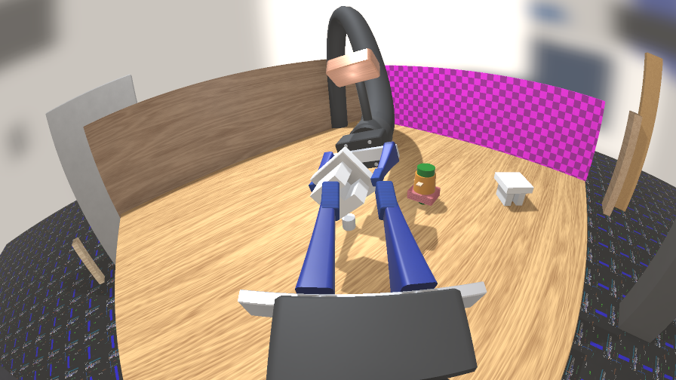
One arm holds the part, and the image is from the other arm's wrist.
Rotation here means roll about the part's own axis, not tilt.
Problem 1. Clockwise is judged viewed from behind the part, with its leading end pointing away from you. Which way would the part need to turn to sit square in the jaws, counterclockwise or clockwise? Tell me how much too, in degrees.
Counterclockwise, 28.1°
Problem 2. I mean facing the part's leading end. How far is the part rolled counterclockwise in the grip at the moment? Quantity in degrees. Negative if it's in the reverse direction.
28.1
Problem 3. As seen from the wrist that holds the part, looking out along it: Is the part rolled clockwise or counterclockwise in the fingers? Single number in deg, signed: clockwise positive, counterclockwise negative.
28.1
